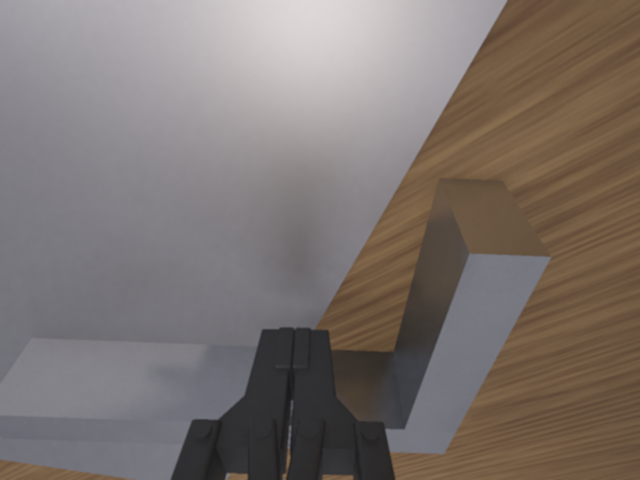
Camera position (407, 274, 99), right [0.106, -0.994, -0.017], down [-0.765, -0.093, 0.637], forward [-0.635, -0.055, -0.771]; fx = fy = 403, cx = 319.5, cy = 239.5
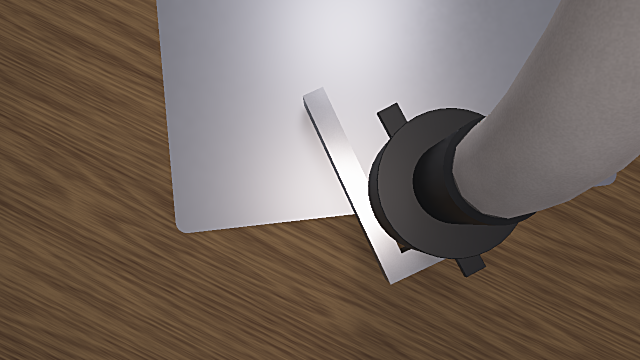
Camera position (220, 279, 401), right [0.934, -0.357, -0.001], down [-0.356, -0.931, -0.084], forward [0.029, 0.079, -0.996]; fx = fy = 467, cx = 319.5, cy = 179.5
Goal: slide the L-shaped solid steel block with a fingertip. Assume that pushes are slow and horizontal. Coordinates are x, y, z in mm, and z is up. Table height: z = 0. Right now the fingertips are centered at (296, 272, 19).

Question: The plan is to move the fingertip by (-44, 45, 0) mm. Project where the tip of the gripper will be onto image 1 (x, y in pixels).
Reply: (173, 403)

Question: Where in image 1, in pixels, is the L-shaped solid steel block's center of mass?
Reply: (292, 372)

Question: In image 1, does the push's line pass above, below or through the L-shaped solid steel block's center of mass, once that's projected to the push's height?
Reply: Above it

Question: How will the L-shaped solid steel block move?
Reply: It slides, and turns counterclockwise by about 10° (seen from above).
